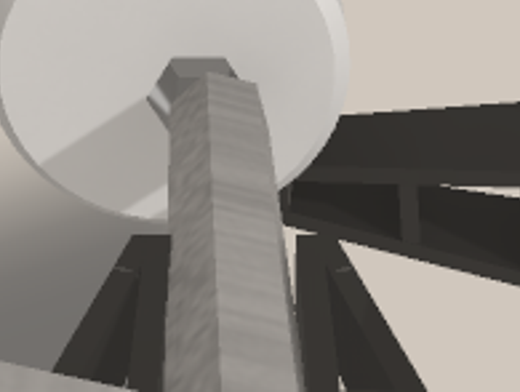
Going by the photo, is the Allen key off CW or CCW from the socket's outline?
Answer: It's off 16° CW.
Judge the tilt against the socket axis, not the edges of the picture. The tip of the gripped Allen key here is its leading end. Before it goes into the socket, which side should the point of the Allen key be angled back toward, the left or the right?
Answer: It should be angled back toward the right.
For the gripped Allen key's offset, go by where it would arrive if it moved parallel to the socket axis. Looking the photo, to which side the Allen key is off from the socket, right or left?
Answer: Right
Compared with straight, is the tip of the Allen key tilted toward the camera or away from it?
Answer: The tip is tilted 6° away from the camera.
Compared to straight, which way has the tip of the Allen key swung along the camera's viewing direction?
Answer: Away from the camera
